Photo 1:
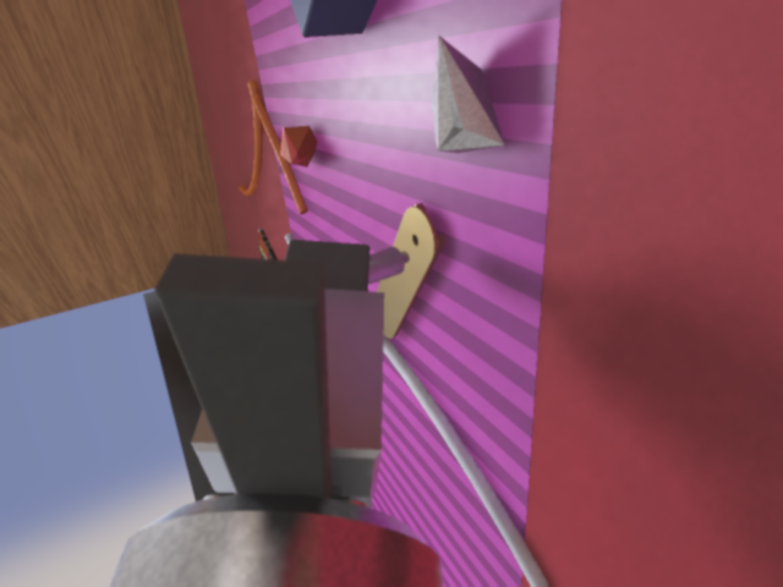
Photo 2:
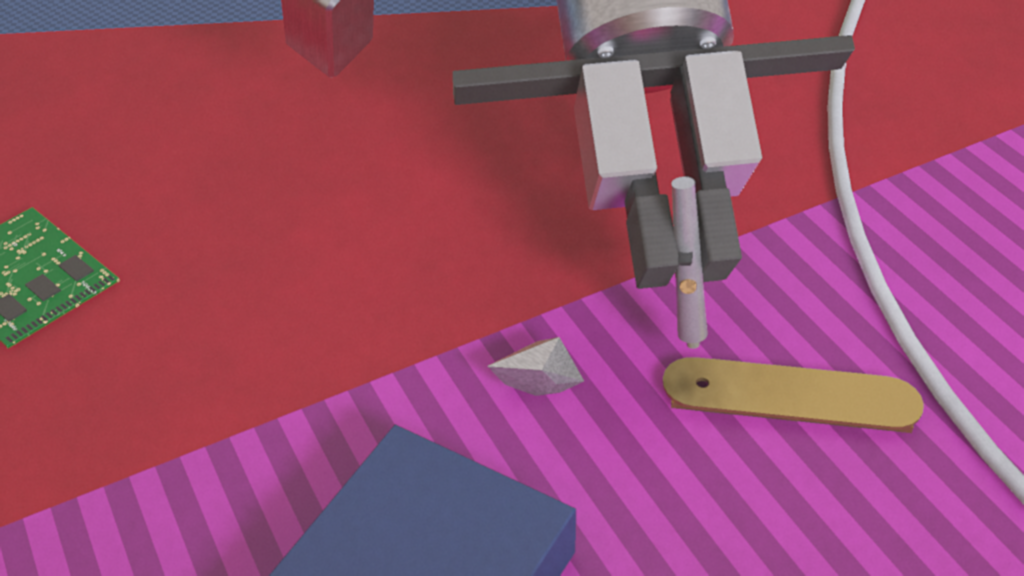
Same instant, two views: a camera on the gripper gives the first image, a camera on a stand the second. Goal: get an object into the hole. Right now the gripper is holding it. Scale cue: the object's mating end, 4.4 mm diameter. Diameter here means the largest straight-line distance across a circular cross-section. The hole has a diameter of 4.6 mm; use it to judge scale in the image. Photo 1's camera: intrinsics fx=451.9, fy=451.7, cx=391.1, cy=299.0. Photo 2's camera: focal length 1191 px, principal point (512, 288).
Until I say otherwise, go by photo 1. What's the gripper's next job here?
Tilt the object's rear end 2.4° up in the image and 10.6° farther from the camera, pivoting on its leading end. Move the object 5 mm up in the image and 8 mm farther from the camera. Then slide it straight in.

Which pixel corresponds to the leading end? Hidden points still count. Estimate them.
(405, 256)

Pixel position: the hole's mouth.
(415, 240)

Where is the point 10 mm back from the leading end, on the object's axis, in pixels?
(382, 264)

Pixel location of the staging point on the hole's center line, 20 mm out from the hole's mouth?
(366, 253)

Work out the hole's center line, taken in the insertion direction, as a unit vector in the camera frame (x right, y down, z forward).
[0.87, -0.29, 0.39]

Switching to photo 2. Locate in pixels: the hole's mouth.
(702, 382)

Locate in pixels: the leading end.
(693, 344)

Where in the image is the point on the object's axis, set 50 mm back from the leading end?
(685, 219)

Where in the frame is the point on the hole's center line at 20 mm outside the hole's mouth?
(708, 341)

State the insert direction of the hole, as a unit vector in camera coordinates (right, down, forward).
[0.02, 0.71, 0.70]

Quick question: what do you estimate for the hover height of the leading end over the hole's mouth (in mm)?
9 mm

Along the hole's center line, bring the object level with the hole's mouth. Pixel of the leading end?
(690, 363)

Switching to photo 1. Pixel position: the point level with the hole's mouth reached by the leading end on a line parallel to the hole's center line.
(428, 249)
